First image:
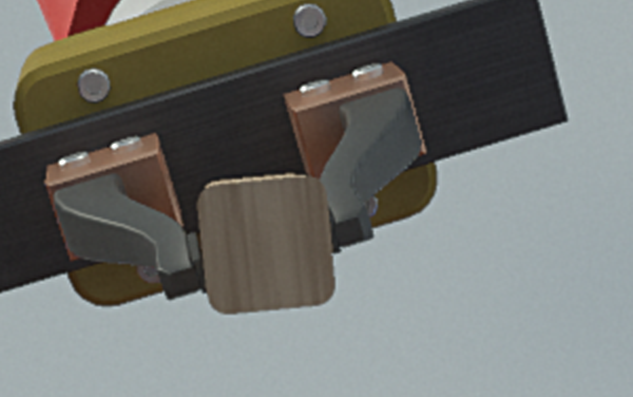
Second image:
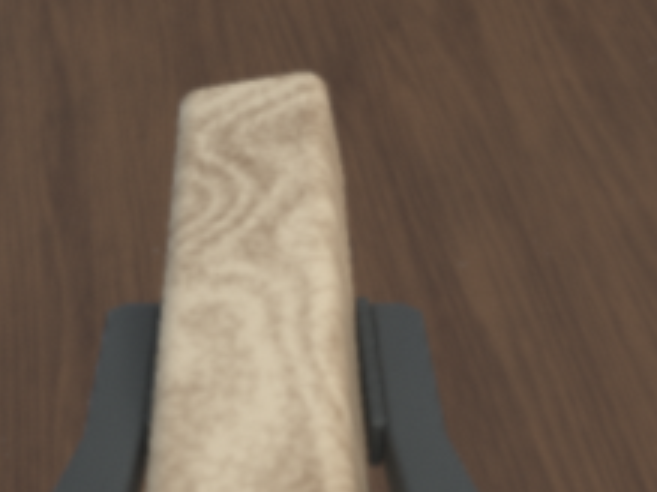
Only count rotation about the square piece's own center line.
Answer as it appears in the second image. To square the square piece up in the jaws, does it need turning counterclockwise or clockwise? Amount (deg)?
Clockwise, 11°

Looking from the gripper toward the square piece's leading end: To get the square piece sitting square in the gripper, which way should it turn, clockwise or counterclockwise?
Clockwise

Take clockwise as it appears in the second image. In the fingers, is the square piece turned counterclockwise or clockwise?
Counterclockwise
